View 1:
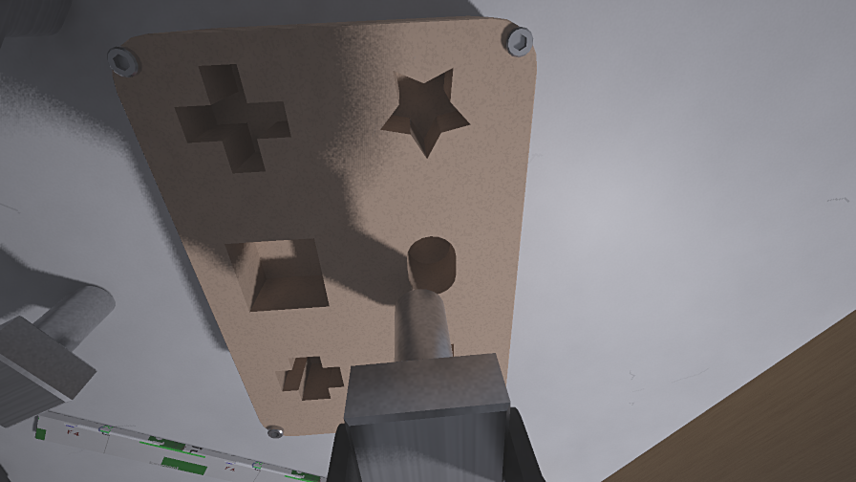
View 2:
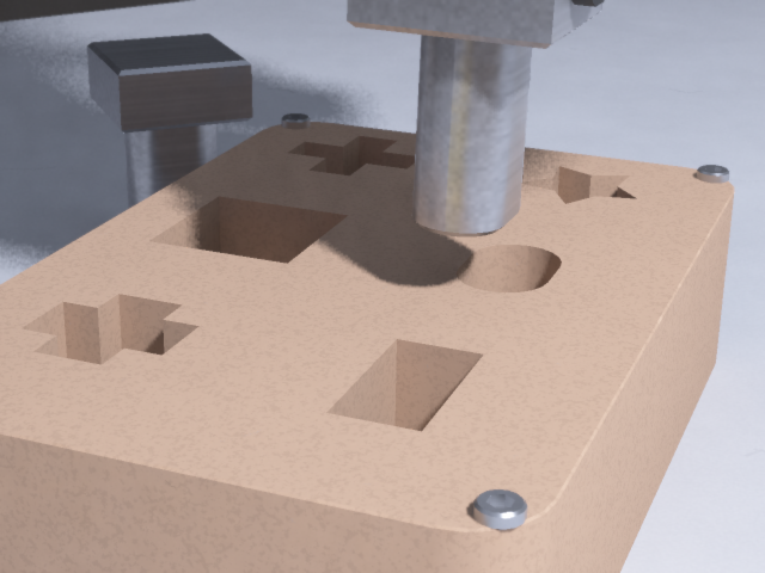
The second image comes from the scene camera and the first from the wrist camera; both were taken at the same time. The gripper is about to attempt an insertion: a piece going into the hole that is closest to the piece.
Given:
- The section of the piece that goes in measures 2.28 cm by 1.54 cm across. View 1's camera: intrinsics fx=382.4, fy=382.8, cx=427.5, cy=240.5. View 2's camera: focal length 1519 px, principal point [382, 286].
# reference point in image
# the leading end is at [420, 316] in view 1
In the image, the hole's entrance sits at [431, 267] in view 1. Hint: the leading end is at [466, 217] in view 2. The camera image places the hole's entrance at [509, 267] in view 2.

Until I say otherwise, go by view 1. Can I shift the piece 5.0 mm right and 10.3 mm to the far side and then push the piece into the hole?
Not yet. That move goes the wrong way. Swing the piece's back end 2° to the far side, pivoting on its leading end. Move the piece 5.0 mm right and 10.3 mm to the near side. Then slide it straight in.
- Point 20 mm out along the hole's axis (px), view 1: [436, 307]
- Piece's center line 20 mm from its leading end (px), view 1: [424, 364]
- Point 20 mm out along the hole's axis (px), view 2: [515, 156]
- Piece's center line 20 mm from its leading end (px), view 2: [473, 98]
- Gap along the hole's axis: 11.9 mm
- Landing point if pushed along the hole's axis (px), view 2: [463, 284]
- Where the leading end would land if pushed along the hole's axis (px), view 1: [418, 293]
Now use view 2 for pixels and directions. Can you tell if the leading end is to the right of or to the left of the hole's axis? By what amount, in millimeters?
Left, 7.6 mm
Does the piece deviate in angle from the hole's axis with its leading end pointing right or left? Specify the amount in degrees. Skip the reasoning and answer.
Left, 1°
